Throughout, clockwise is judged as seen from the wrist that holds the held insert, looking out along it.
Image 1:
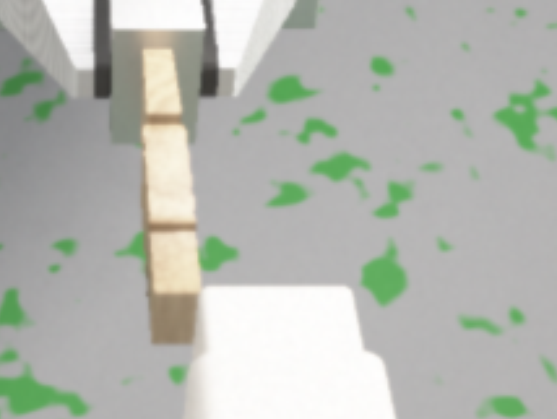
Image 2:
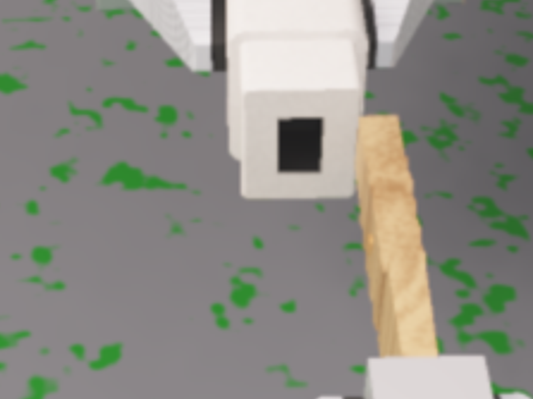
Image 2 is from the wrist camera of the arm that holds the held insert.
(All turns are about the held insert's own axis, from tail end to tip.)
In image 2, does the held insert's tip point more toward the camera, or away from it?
Away
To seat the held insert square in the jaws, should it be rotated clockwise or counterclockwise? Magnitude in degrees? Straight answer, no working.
0°
